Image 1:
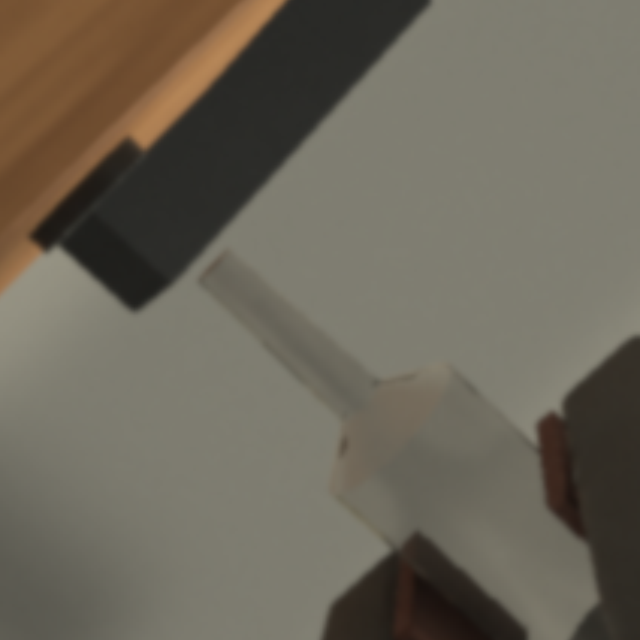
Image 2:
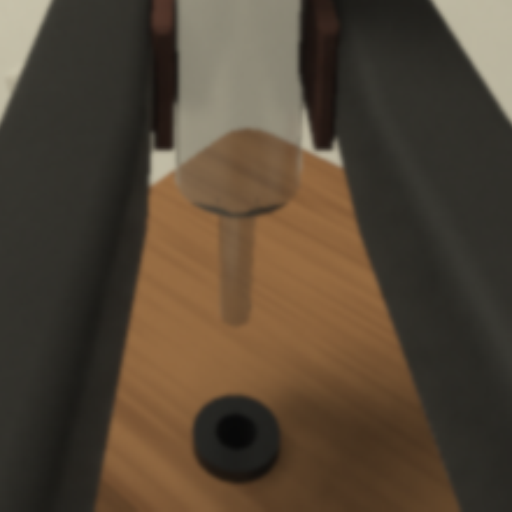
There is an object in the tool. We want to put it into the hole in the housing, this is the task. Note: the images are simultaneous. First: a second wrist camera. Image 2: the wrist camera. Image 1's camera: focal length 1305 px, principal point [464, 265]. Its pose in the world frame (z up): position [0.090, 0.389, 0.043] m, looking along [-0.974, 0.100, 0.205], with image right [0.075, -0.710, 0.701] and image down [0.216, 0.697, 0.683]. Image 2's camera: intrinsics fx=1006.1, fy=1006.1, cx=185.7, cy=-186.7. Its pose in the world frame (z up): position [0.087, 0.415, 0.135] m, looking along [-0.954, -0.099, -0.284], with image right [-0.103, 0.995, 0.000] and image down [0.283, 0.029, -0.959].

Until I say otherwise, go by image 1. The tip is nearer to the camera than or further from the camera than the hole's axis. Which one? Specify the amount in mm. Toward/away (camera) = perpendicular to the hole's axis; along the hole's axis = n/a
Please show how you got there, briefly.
Image 1: tip at [213, 264], hole at [97, 202]
Image 2: tip at [235, 315], hole at [236, 431]
Let g be the gap along the axis, d the offset away from image 1's camera, and s the offset downward in image 1
s ≈ -2.3 mm
In image 1 it looks 8.9 mm out along the axis: 1.0 g + 0.02 d = 8.9
In image 2 it looks 11.0 mm out along the axis: 0.67 g + 0.71 d - 0.21 s = 11.0
Solving: g = 8.8 mm, d = 6.5 mm
=> 6.5 mm further
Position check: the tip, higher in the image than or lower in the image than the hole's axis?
Higher
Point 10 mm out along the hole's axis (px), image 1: [208, 304]
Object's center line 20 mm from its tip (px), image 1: [408, 444]
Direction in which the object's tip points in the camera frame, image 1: [-0.70, -0.68, -0.21]
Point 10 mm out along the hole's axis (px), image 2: [237, 355]
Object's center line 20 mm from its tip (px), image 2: [238, 159]
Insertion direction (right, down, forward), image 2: [0.00, 0.96, 0.28]
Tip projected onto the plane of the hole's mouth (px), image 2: [234, 378]
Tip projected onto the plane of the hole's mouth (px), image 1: [122, 180]
